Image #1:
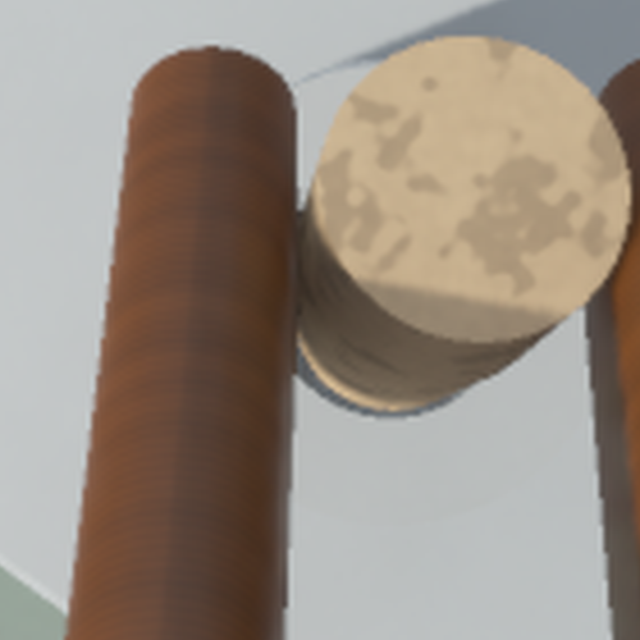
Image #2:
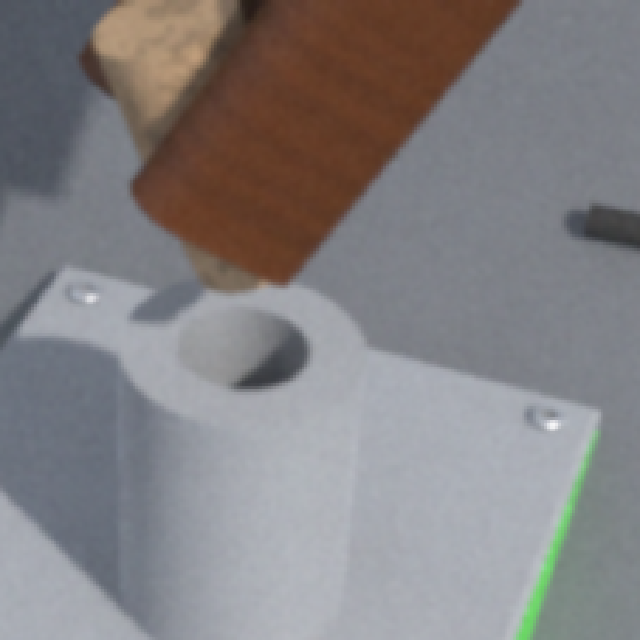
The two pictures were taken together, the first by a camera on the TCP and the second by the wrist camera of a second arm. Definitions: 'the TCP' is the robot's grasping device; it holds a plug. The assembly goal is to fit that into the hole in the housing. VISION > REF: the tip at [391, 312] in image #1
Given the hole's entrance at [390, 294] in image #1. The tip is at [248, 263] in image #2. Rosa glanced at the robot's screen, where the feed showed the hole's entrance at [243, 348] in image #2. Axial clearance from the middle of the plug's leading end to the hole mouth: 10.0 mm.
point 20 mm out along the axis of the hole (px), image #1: [393, 334]
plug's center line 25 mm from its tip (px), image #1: [475, 186]
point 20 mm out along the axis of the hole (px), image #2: [252, 170]
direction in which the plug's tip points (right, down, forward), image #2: [0.22, 0.69, 0.69]
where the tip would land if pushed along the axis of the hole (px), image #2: [243, 348]
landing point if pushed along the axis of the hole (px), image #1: [390, 294]
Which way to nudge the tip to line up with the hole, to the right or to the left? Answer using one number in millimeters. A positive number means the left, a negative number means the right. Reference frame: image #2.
0
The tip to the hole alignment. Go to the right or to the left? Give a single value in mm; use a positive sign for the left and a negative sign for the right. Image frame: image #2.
0
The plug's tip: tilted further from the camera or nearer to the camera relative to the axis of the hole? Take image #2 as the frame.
nearer
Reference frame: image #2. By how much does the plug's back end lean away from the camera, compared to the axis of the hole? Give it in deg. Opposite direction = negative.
+2
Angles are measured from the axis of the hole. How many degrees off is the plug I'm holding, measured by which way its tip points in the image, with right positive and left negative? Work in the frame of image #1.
-8°
